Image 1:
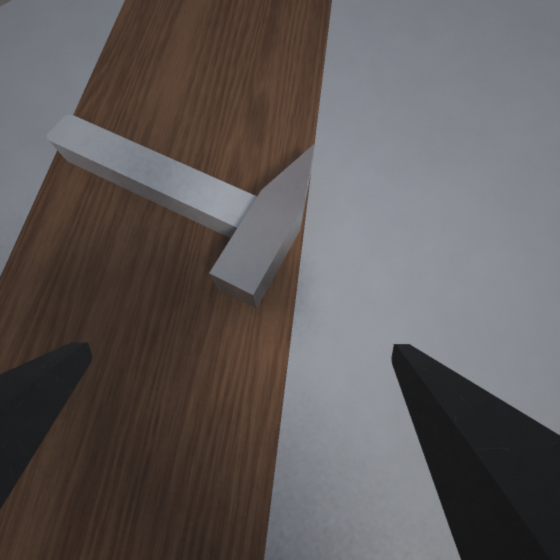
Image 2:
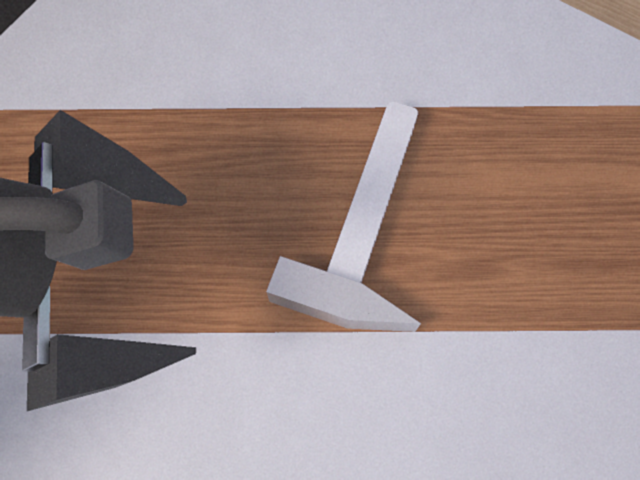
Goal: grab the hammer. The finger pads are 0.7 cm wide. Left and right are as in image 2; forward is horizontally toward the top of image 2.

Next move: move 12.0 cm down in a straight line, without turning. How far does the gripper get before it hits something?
About 10.5 cm
